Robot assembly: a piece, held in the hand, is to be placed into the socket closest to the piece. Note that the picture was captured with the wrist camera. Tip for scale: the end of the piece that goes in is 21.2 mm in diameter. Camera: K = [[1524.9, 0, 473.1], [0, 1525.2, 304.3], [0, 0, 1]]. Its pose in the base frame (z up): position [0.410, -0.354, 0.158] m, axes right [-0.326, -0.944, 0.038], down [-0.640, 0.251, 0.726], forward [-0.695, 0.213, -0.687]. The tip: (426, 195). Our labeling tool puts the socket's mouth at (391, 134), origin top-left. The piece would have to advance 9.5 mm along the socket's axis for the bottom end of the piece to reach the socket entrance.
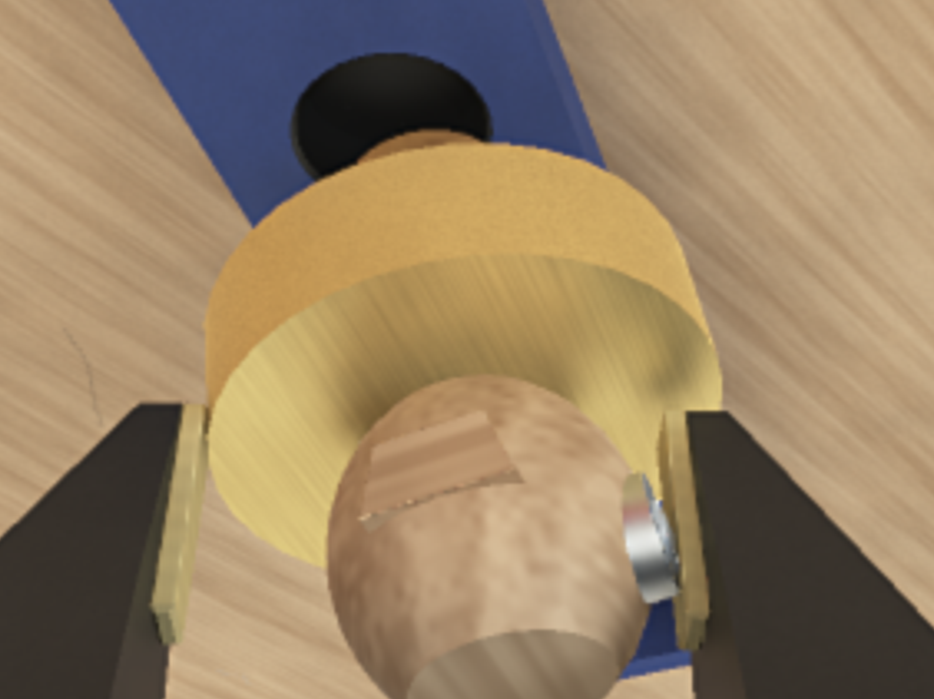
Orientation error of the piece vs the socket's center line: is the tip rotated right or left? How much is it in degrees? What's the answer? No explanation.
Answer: Left, 6 deg
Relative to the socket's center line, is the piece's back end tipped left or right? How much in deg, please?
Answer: Right, 6 deg
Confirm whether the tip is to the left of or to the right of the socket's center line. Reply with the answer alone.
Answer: Right
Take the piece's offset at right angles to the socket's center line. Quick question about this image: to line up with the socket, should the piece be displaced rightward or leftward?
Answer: It should be displaced leftward.
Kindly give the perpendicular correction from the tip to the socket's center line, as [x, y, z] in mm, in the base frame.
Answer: [2.8, 3.3, 0.0]
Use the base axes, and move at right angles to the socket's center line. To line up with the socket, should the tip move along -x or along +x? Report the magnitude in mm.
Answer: +x, 2.8 mm
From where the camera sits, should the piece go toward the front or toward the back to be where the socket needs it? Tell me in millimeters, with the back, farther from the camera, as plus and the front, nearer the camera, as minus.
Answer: -1.5 mm
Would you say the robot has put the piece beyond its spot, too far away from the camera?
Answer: Yes
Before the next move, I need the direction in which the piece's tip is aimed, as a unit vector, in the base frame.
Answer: [0.04, 0.09, -0.99]
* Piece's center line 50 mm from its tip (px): (488, 543)
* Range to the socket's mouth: 18.9 cm
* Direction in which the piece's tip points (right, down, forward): [-0.14, -0.73, 0.67]
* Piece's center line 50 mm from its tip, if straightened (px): (435, 544)
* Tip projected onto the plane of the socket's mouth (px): (425, 143)
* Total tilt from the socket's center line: 6 deg
